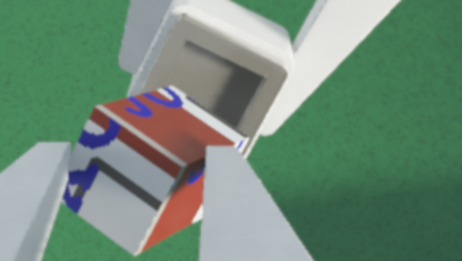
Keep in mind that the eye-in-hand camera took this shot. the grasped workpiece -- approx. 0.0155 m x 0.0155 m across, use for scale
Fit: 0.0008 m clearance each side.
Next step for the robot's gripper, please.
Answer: Tilt the grasped workpiece's tail end 23° to the right and 10° away from the viewer, pivoting on its tip. Move the grasped workpiece 2.3 mm to the right and 0.9 mm away from the viewer. Then guide it straight in.
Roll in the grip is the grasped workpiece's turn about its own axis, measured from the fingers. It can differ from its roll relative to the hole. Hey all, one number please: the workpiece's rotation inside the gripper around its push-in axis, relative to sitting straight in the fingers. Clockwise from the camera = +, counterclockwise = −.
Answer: 28°
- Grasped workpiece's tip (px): [189, 150]
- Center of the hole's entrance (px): [207, 97]
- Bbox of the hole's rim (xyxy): [148, 39, 267, 152]
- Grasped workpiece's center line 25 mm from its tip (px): [115, 181]
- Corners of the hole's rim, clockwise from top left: [186, 39], [267, 78], [227, 152], [148, 115]
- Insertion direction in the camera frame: [0.03, -0.38, 0.93]
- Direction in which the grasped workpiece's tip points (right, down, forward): [0.41, -0.17, 0.90]
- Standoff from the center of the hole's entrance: 29.5 mm
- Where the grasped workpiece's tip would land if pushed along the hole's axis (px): [195, 91]
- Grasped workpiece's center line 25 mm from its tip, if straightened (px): [182, 219]
